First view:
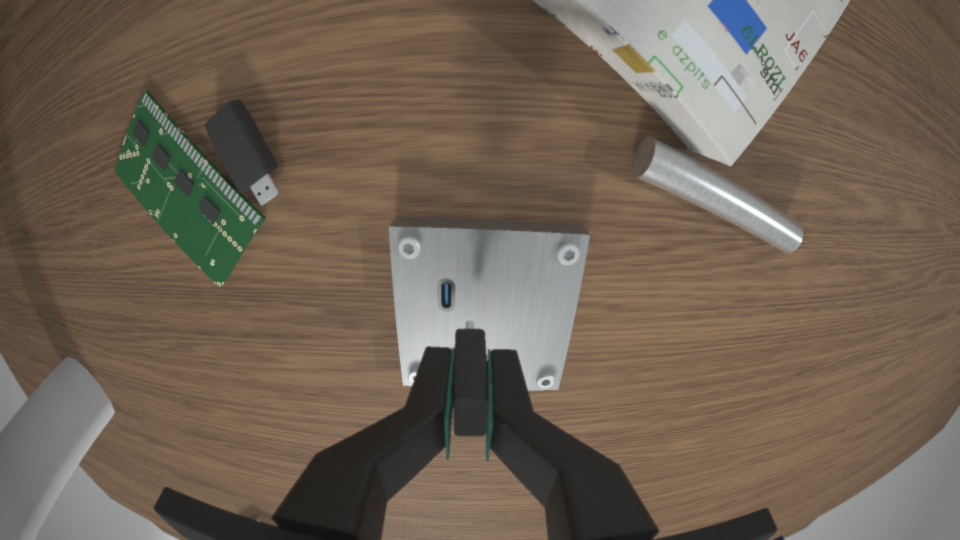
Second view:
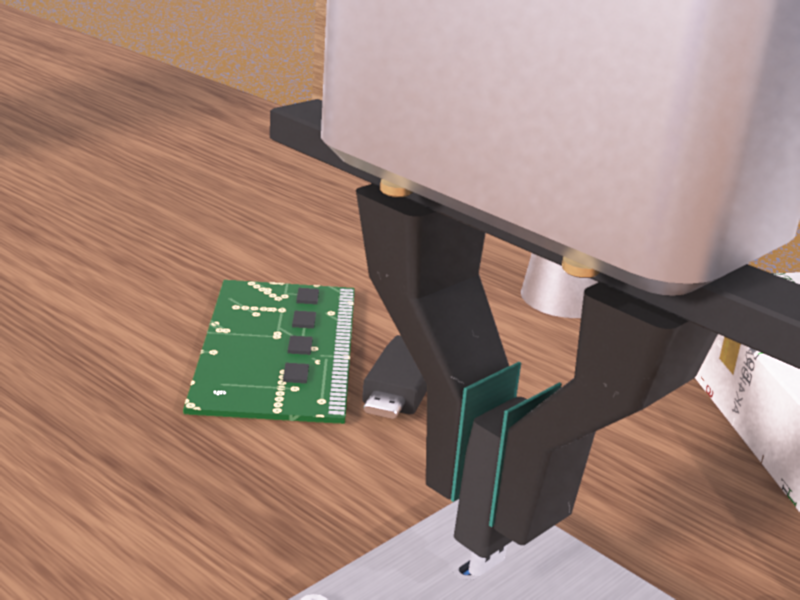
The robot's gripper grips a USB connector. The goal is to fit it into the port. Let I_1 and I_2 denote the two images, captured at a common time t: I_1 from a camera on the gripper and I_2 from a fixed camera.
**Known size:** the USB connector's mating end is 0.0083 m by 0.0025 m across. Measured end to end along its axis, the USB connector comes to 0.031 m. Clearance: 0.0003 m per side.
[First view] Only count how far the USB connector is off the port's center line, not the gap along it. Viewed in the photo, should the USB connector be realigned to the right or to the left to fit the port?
Left
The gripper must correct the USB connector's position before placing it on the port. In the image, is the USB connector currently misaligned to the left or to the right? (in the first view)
To the right
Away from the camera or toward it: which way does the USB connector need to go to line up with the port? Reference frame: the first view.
toward
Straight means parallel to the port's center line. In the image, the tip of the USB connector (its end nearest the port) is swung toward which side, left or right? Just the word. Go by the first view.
left
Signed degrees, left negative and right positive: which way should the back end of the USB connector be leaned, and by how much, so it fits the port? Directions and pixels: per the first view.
-2°
